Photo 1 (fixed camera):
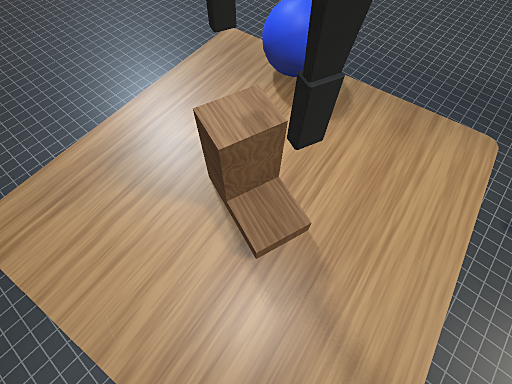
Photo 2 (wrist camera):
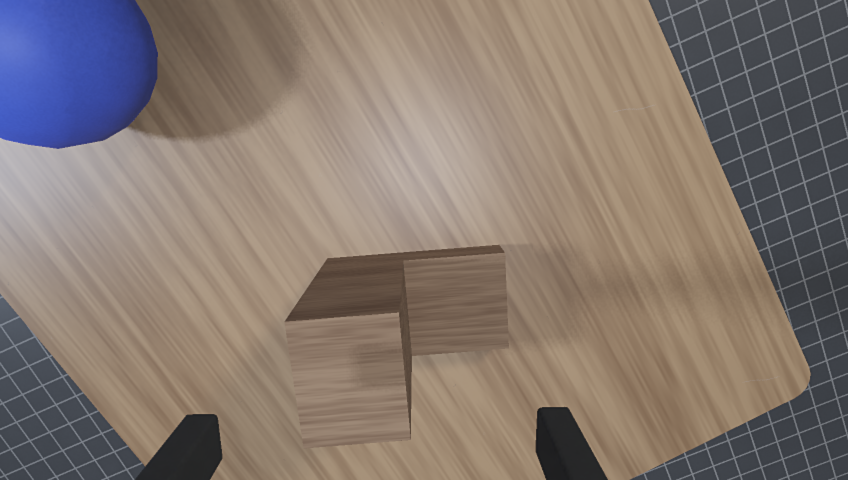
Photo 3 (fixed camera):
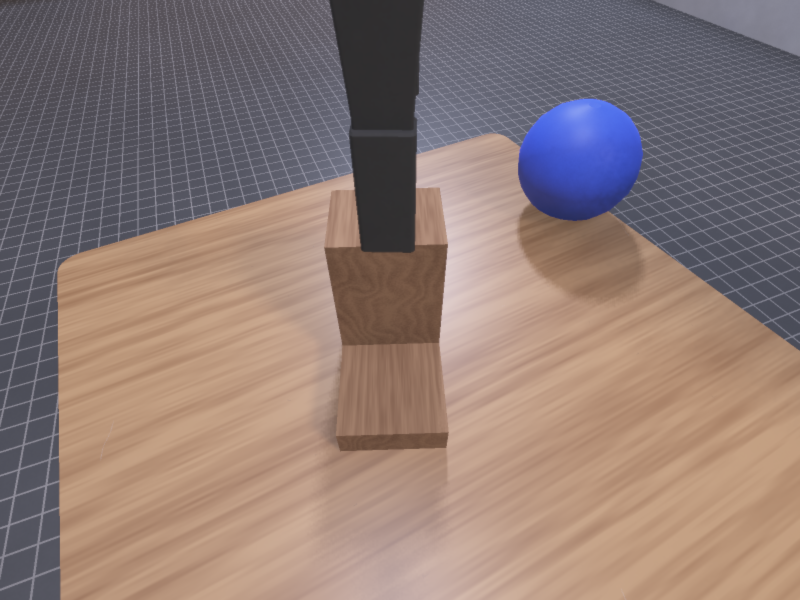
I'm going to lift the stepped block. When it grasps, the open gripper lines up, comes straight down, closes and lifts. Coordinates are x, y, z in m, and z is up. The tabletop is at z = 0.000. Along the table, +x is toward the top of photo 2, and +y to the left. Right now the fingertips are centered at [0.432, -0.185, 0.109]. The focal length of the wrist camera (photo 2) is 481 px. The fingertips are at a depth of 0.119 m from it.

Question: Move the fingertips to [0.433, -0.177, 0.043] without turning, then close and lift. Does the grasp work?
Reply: Yes

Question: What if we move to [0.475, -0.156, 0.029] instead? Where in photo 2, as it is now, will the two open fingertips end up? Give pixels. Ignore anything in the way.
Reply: [214, 211] and [416, 208]

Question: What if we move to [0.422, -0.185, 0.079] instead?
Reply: [261, 405] and [511, 401]

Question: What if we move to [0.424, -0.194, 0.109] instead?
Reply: [258, 464] and [567, 457]

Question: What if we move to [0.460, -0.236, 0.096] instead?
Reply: [425, 306] and [719, 301]
